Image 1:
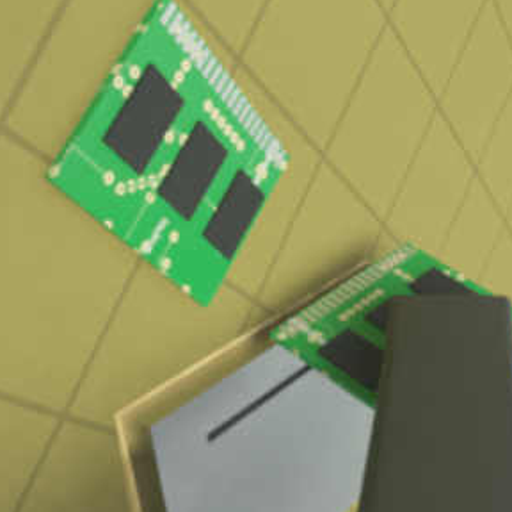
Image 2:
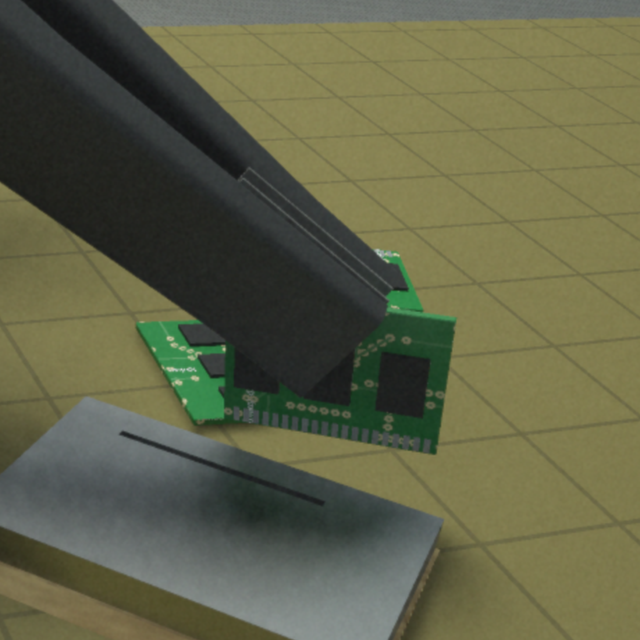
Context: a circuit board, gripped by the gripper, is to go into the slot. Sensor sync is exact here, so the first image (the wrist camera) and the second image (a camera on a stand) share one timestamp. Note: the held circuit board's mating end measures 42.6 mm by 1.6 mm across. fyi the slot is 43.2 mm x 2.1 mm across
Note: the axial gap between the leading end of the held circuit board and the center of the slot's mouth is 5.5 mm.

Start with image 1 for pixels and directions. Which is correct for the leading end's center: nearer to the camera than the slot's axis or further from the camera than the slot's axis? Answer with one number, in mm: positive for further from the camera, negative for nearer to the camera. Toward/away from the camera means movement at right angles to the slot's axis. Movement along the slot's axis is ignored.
+3.5
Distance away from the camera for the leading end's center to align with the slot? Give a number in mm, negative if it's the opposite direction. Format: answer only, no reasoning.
-3.5
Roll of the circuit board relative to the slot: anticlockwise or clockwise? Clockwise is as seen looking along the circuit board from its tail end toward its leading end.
Anticlockwise
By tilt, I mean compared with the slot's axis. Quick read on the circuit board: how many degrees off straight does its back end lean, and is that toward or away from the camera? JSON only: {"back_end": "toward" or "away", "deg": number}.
{"back_end": "away", "deg": 6}
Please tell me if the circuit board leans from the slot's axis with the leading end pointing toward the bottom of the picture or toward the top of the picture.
Up
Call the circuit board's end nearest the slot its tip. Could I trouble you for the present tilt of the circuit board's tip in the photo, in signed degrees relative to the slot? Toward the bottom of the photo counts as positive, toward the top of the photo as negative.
-16°
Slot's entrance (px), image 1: [280, 387]
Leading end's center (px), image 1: [343, 286]
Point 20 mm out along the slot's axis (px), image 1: [360, 413]
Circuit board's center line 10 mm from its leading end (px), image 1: [380, 310]
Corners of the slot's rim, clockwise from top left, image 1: [206, 434], [341, 339], [342, 347], [208, 444]
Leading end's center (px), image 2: [328, 434]
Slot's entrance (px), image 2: [219, 467]
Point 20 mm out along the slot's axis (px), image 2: [239, 378]
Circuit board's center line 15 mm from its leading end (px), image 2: [332, 378]
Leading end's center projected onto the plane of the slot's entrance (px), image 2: [322, 457]
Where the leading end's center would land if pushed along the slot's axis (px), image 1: [321, 280]
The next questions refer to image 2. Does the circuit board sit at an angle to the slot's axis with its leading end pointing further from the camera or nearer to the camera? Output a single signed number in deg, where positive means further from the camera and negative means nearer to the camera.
+15
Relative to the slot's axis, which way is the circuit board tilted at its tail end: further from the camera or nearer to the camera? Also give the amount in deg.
Nearer, 15°
